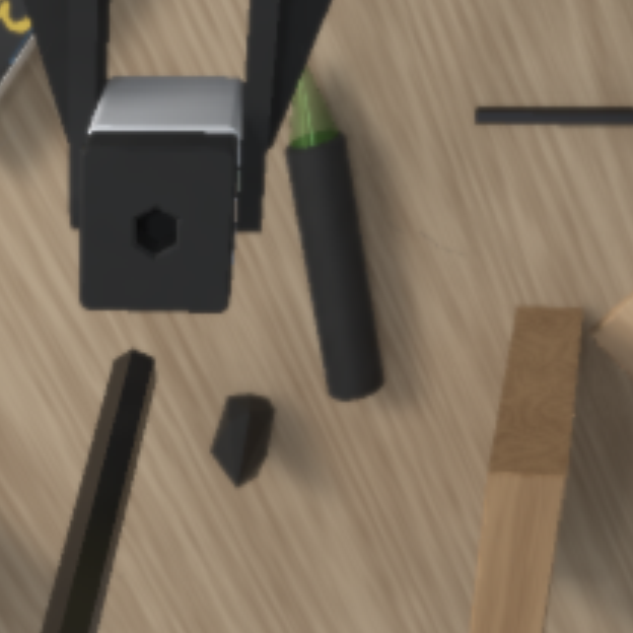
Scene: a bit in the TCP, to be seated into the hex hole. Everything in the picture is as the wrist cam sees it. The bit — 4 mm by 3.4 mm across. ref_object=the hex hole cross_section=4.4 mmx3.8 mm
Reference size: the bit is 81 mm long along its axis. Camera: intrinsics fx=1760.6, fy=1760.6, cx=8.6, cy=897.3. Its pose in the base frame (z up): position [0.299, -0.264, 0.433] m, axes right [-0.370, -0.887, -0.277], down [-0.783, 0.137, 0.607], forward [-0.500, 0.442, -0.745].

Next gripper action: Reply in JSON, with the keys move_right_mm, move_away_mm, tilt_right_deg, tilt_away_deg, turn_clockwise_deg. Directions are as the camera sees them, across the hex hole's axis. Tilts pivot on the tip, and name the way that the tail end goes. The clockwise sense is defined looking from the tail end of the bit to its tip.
{"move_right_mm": -0.7, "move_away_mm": -2.3, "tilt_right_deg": 1, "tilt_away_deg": -11, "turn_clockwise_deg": 7}
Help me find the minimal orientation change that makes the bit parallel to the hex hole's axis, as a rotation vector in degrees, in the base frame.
[7, 8, 1]
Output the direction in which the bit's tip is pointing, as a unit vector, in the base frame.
[0.17, 0.03, -0.98]
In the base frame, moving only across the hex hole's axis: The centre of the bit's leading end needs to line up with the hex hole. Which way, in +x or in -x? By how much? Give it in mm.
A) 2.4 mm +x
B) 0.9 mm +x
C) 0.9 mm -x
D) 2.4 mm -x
A
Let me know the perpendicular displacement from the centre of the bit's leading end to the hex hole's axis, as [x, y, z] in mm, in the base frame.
[2.4, -0.6, 0.0]
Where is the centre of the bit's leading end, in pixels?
(135, 368)
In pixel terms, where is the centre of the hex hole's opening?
(155, 232)
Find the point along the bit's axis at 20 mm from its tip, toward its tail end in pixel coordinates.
(100, 508)
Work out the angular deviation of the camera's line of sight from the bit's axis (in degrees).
32
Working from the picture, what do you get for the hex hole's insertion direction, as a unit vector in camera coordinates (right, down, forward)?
[0.13, -0.60, 0.79]
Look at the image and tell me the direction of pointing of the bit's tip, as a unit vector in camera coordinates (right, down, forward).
[0.18, -0.73, 0.66]
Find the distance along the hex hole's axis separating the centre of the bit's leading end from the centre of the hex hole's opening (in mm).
28.6
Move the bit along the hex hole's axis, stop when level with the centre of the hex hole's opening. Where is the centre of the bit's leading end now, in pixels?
(158, 258)
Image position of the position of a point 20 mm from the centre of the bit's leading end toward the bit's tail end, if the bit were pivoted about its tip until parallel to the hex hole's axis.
(115, 466)
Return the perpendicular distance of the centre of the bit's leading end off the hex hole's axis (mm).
2.4
